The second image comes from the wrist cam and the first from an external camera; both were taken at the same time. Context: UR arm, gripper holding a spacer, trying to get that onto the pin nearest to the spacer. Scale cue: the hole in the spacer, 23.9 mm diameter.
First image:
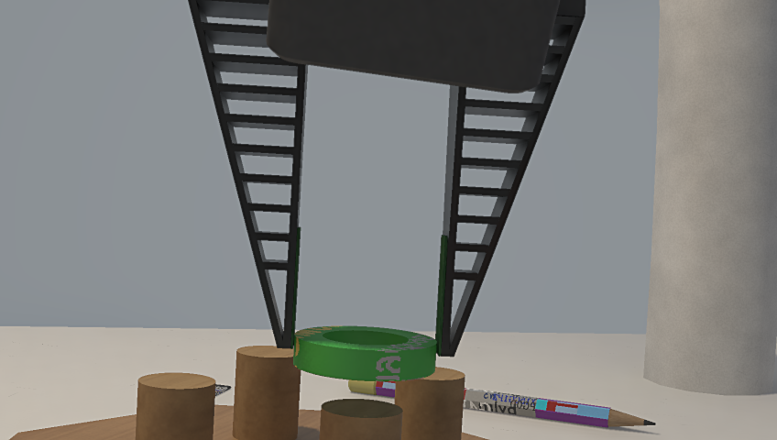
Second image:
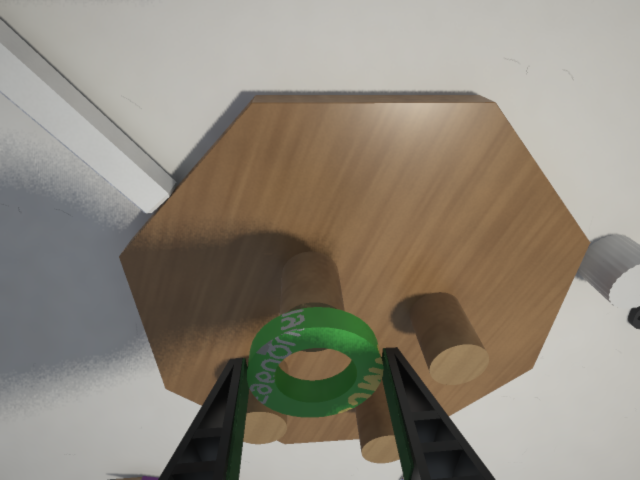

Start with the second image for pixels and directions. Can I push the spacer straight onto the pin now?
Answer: Yes. It's lined up and straight, so guide it straight on.
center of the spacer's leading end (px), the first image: (364, 366)
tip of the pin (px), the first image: (362, 408)
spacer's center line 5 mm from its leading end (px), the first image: (365, 348)
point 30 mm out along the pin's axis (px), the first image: (368, 300)
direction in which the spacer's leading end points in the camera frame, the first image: [-0.06, 1.00, 0.05]
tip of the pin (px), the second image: (313, 328)
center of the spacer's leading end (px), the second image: (314, 354)
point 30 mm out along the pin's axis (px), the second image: (317, 409)
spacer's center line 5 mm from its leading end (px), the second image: (315, 368)
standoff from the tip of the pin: 12 mm
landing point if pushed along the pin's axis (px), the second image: (313, 327)
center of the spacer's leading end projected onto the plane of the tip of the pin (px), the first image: (361, 408)
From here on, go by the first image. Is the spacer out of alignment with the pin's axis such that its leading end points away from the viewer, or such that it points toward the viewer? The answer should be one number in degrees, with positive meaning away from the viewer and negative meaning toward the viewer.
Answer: 0
